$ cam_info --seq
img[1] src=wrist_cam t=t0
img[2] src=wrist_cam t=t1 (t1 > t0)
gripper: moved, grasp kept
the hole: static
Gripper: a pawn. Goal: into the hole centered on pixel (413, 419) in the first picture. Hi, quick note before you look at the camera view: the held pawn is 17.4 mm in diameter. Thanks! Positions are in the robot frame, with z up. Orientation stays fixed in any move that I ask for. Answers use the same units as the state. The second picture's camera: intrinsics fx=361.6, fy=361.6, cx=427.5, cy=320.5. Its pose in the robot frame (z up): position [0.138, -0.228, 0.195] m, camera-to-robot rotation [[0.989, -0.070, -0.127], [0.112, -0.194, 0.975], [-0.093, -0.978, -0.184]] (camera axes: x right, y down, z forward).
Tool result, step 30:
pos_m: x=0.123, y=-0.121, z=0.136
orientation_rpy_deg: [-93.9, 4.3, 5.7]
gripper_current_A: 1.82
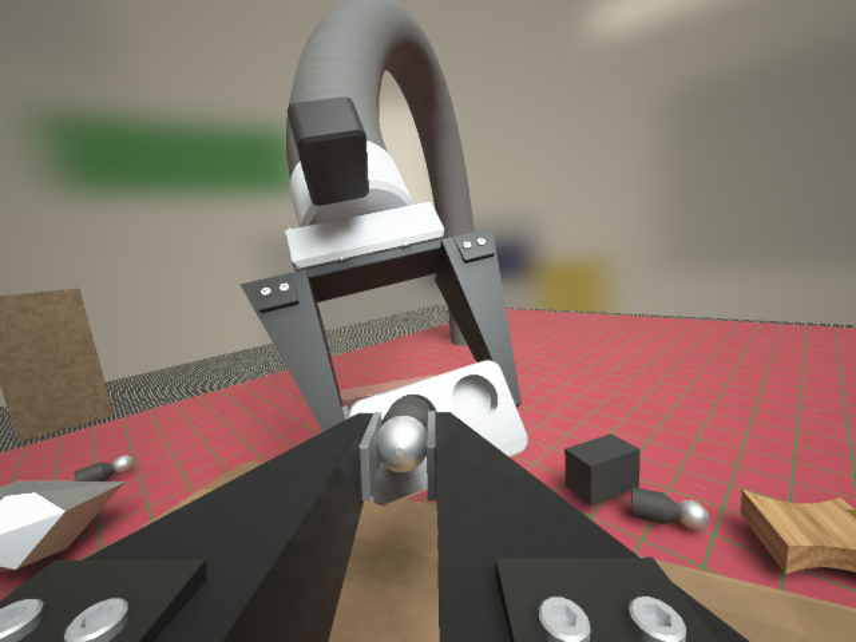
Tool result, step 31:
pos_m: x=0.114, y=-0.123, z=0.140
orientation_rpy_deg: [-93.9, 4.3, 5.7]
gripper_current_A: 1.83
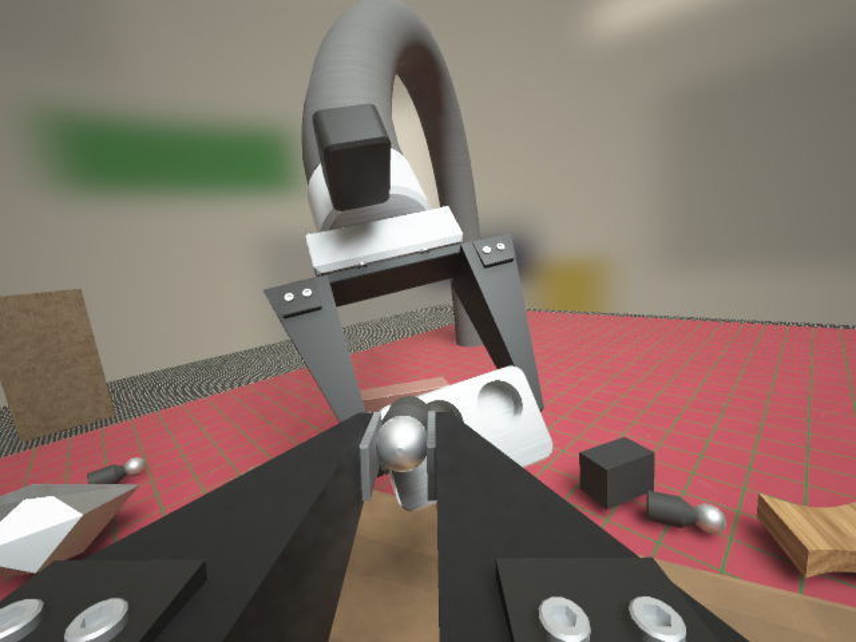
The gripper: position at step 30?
x=0.123, y=-0.121, z=0.136
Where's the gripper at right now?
x=0.114, y=-0.123, z=0.140
